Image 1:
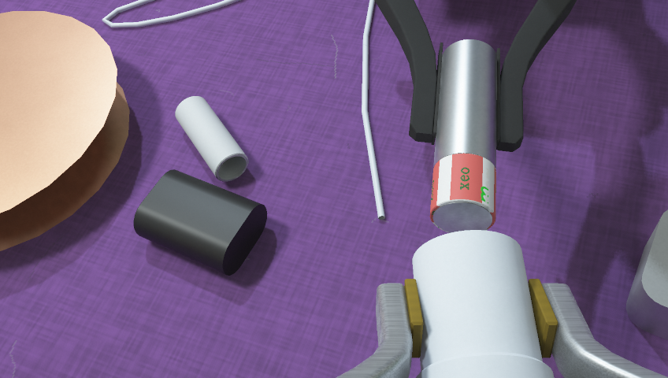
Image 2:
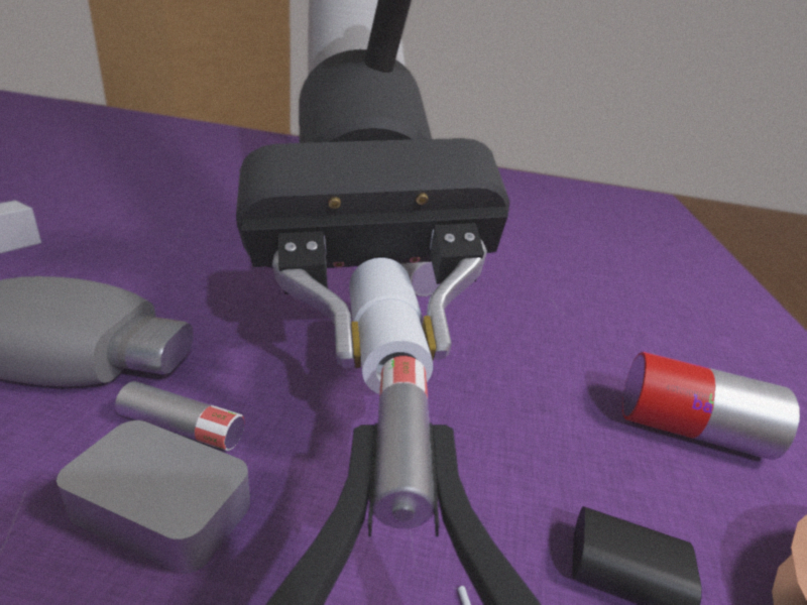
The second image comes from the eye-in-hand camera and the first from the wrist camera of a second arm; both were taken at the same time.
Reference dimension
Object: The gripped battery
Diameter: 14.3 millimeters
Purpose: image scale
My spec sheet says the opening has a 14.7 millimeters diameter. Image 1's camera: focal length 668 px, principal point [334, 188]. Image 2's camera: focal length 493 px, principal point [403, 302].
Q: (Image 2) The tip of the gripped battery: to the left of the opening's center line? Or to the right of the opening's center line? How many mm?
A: 1.4 mm right

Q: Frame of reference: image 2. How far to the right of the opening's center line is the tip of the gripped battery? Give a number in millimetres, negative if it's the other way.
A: 1.4

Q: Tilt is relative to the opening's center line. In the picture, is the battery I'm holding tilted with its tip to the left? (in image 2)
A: No

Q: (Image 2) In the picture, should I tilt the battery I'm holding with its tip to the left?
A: Yes

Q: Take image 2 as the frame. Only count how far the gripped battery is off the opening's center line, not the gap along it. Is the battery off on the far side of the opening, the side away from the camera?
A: No

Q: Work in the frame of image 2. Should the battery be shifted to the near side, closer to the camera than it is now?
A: No

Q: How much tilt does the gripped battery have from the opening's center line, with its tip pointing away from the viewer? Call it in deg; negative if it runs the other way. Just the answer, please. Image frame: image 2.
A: 2

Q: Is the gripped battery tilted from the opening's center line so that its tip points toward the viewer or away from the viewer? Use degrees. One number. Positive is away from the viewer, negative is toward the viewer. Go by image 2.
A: 2
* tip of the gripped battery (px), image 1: [462, 219]
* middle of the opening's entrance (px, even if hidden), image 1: [466, 258]
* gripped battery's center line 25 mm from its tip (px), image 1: [466, 132]
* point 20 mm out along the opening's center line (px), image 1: [456, 184]
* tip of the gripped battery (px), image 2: [403, 374]
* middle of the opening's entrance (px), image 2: [398, 369]
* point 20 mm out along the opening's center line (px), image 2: [407, 411]
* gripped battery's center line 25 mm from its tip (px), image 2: [403, 431]
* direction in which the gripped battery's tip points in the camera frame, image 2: [0.00, -0.49, 0.87]
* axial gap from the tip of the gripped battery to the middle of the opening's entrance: 7.6 mm
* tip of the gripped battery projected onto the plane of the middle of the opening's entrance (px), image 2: [400, 359]
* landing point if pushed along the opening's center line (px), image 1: [466, 248]

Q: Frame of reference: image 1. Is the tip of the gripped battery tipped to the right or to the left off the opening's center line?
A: left

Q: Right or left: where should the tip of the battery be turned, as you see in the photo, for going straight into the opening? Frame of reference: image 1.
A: right
